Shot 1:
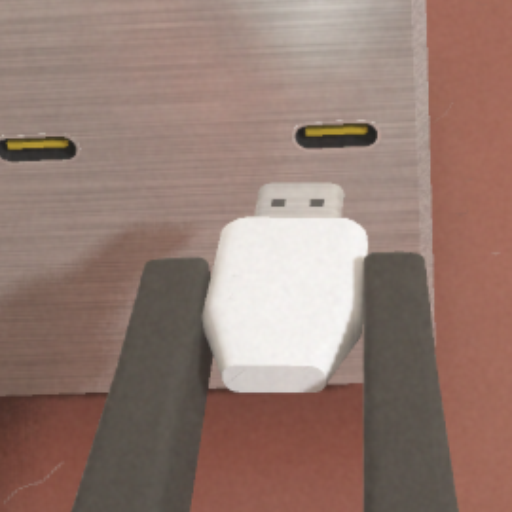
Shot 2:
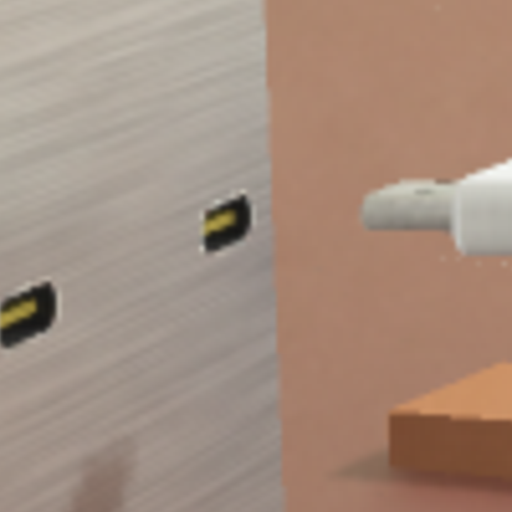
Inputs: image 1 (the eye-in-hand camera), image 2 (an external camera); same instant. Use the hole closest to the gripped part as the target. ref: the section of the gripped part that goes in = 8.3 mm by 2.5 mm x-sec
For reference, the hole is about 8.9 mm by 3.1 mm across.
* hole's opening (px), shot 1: x=336, y=135
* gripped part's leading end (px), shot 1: x=301, y=192
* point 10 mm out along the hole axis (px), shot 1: x=333, y=193
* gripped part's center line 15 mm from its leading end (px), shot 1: x=286, y=297
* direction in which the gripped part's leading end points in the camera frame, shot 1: [0.03, -0.63, 0.77]
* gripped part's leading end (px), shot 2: x=383, y=206
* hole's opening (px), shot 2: x=225, y=224
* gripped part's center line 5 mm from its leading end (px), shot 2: x=457, y=206
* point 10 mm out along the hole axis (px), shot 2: x=368, y=227
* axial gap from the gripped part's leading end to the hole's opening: 12.1 mm
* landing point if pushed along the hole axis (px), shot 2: x=208, y=203
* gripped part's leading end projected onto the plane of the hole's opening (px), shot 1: x=308, y=121

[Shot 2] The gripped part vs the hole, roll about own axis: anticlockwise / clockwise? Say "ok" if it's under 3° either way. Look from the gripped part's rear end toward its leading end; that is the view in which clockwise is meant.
ok

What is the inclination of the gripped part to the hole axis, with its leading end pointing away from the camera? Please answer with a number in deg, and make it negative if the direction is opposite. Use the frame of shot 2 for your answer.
2

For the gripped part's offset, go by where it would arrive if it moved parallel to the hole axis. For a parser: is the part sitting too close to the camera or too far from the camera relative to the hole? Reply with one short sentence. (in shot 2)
It is too close to the camera.

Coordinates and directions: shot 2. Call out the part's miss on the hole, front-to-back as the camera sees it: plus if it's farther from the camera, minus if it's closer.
-3.2 mm

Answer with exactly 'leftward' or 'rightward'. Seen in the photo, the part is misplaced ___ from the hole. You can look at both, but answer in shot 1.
leftward
